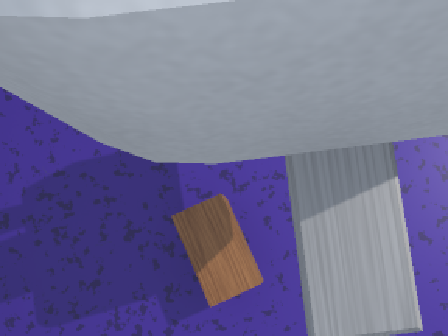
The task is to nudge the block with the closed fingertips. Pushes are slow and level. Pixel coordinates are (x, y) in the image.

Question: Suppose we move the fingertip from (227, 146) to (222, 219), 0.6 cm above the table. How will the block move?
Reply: It slides along with almost no turn.
